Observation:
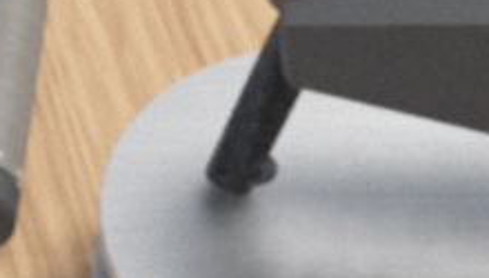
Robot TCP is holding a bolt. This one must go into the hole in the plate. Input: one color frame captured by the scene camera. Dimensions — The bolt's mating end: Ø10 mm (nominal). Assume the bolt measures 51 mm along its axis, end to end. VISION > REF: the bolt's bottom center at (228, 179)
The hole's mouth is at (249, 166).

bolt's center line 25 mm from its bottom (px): (278, 75)
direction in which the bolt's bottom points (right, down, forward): [-0.28, 0.70, 0.66]
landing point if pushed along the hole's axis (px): (227, 187)
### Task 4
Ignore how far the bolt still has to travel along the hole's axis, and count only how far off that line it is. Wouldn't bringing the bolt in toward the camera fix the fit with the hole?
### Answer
No
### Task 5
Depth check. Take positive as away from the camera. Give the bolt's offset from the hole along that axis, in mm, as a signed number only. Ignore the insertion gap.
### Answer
-6.7
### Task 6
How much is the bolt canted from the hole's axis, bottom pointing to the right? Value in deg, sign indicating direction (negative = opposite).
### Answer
-13
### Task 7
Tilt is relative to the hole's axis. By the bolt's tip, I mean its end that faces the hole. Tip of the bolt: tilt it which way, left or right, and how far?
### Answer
13° to the right
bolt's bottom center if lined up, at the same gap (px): (250, 157)
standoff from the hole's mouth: 2.2 mm
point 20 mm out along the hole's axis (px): (263, 85)
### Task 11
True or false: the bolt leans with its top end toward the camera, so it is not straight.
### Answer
False
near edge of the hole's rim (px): (246, 185)
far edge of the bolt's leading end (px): (230, 163)
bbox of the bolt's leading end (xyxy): [203, 161, 252, 197]
